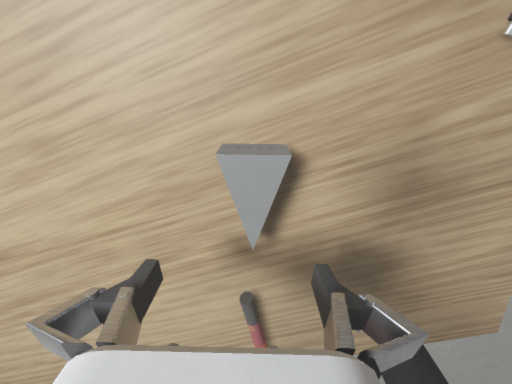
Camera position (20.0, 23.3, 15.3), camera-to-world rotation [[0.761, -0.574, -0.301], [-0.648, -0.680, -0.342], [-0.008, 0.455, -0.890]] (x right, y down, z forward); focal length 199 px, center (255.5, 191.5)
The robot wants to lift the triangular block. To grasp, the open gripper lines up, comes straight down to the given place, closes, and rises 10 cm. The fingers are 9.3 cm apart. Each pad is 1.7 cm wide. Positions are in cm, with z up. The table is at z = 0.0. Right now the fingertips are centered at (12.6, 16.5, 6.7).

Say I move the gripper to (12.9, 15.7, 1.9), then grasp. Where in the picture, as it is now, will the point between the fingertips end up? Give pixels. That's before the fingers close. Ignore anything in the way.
(251, 229)

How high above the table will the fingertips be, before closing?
1.9 cm

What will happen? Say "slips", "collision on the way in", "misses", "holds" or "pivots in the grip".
holds
